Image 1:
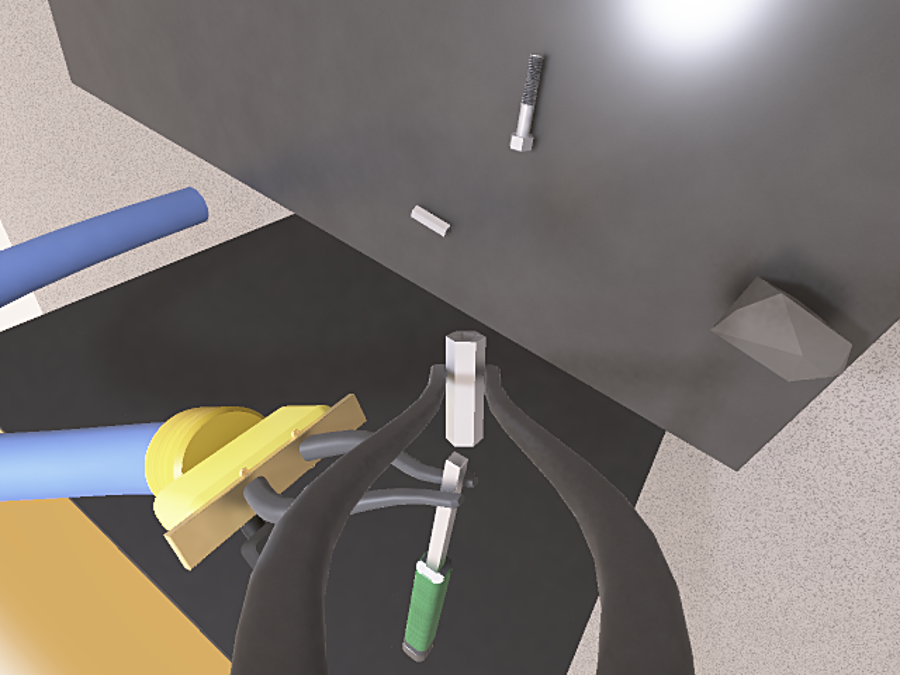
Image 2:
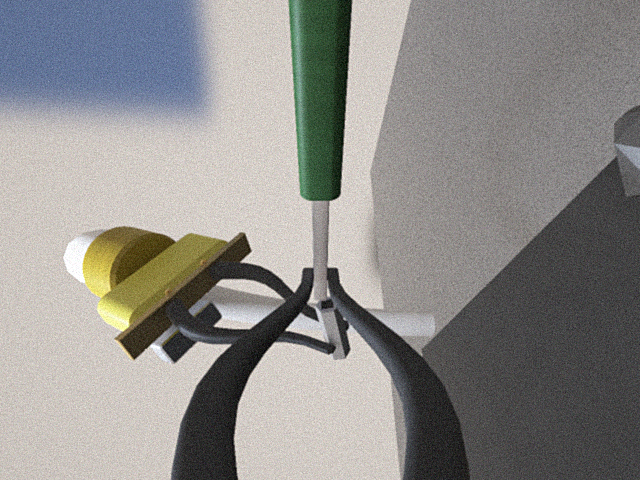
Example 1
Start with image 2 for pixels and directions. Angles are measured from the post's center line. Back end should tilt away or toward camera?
away
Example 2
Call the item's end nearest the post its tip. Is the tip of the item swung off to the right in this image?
No.
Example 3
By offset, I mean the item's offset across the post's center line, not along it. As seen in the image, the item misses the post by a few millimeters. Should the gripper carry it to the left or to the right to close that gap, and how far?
To the left, 3.6 mm
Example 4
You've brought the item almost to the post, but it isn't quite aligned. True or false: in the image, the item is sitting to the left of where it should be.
False
